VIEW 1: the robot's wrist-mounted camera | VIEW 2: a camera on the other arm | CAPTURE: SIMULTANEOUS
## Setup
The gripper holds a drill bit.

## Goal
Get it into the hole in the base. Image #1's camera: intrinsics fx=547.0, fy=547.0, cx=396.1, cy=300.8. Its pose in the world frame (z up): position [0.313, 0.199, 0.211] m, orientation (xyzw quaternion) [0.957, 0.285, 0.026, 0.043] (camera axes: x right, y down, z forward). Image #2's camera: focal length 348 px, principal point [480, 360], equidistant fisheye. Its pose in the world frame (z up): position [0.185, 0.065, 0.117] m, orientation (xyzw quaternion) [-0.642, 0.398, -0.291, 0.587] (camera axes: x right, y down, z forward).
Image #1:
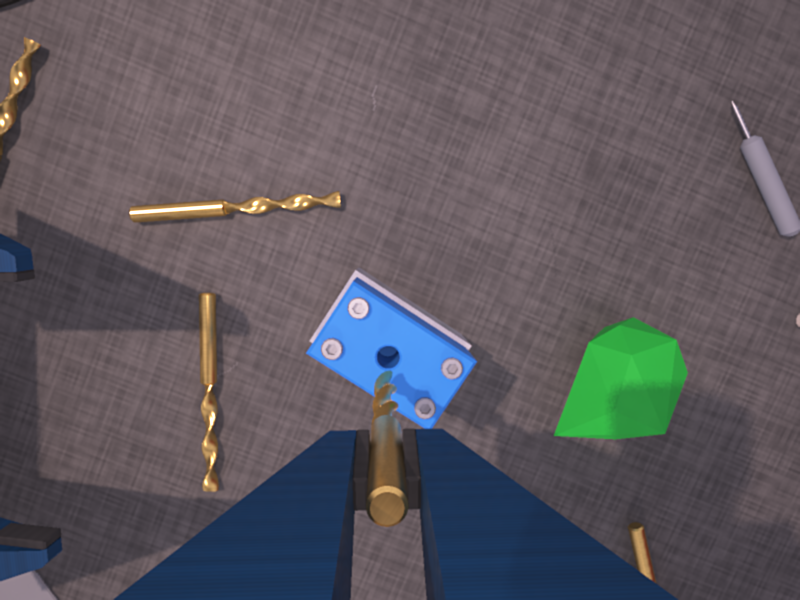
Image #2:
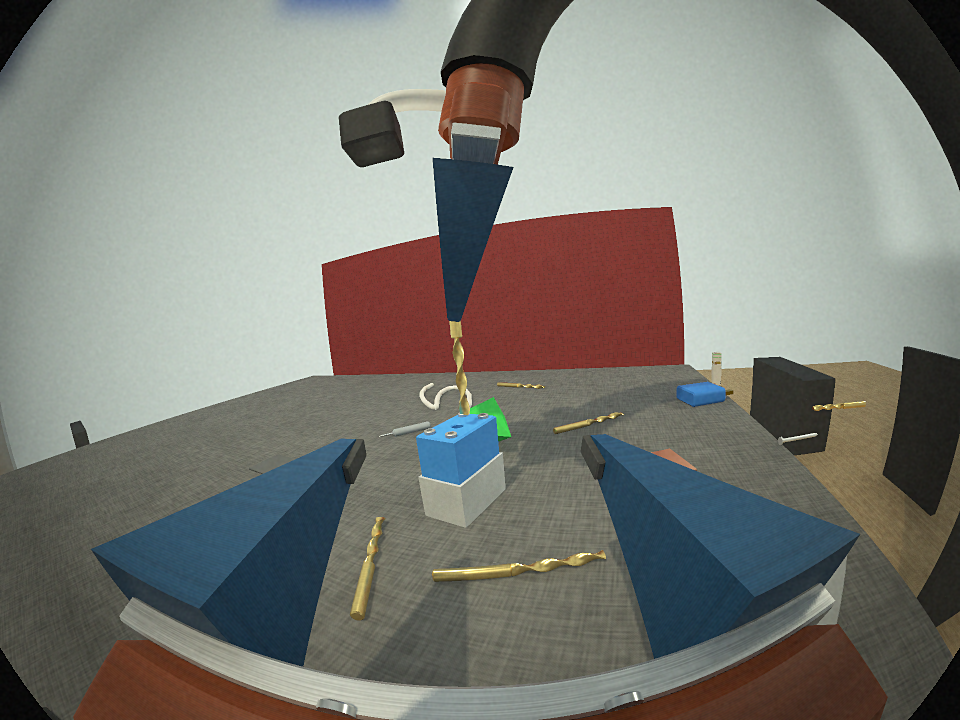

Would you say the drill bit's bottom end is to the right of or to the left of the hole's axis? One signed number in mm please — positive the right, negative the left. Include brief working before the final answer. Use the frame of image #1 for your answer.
Leading end at [385, 379], hole at [388, 357]
Gap along the axis ≈ 6.7 mm
Pushed straight in, it lands at [385, 373]
Its miss has a component of 3.2 px to the left
Scale that way ≈ 3.48 px/mm
Offset = 3.2 / 3.48 = 0.9 mm
Answer: -0.9

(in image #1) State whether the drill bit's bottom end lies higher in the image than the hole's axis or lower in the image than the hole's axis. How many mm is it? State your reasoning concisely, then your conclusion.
Leading end at [385, 379], hole at [388, 357]
Gap along the axis ≈ 6.7 mm
Pushed straight in, it lands at [385, 373]
Its miss has a component of 16.2 px toward the bottom of the picture
Scale that way ≈ 3.42 px/mm
Offset = 16.2 / 3.42 = 4.7 mm
Answer: lower, 4.7 mm

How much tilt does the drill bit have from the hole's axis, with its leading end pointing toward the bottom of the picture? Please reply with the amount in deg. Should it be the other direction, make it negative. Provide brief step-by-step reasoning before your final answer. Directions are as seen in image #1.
Leading end at [385, 379]
50 mm back along its center line: [386, 444]
If it were straight, that would be at [386, 444]
The difference has a component of 0.0 px toward the bottom of the picture
At about 5.24 px/mm, that's 0.0 / 5.24 = 0.0 mm
Its tail end leans asin(0.0 / 50) = 0° that way
Answer: 0
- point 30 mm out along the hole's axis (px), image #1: [389, 383]
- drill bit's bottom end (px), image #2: [464, 414]
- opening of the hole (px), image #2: [457, 425]
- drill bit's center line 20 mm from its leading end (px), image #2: [460, 378]
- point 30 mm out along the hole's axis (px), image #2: [451, 372]
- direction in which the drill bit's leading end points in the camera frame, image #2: [0.09, 0.99, 0.14]
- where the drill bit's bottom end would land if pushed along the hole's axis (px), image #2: [466, 425]
